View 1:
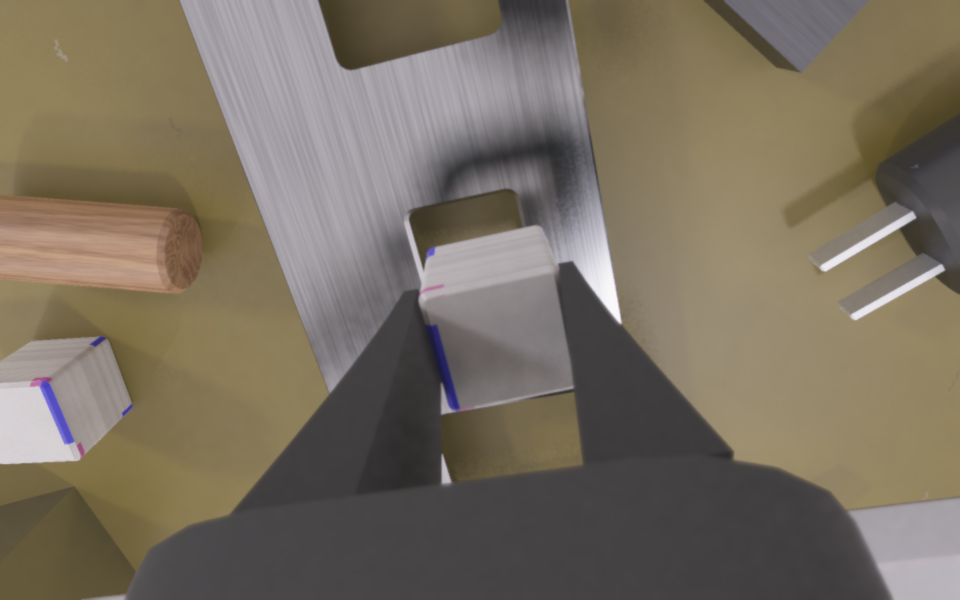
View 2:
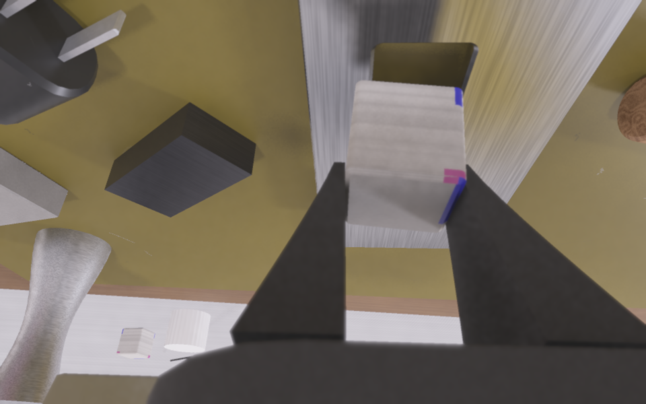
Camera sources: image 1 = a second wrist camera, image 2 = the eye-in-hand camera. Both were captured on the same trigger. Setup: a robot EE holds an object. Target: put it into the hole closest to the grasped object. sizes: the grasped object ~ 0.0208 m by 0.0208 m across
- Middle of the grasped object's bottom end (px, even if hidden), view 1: (495, 289)
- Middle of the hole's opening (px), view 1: (472, 254)
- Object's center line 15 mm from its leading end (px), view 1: (499, 323)
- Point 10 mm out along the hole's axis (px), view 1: (467, 272)
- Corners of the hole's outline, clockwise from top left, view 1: (405, 214), (514, 190), (536, 293), (434, 312)
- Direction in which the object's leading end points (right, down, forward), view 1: [-0.02, -0.38, 0.92]
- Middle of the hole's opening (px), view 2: (418, 82)
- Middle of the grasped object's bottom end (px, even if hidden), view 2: (402, 116)
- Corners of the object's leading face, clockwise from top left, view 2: (360, 80), (458, 87), (437, 146), (356, 139)
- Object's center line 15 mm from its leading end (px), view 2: (399, 174)
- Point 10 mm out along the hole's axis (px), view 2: (421, 115)
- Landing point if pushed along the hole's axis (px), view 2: (399, 72)
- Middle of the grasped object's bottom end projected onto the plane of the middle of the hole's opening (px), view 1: (499, 263)
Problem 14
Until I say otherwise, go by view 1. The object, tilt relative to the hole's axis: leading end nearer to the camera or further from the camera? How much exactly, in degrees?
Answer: 2° further
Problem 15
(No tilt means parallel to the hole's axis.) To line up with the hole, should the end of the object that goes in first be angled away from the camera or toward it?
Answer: toward
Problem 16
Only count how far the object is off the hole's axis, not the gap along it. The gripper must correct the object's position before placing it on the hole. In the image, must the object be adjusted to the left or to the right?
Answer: To the left
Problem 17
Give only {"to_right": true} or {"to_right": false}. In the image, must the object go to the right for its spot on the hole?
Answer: {"to_right": false}
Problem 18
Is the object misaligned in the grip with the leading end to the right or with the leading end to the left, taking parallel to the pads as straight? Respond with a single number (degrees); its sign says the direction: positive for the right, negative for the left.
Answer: -5
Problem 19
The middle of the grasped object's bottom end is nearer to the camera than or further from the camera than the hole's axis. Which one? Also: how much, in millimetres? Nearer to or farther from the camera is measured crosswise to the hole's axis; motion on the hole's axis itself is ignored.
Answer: 1.0 mm further
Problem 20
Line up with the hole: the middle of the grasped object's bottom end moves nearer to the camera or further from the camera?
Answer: Nearer
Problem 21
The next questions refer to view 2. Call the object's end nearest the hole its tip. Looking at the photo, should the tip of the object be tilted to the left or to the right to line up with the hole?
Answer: To the left.
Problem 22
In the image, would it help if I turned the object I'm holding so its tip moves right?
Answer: No
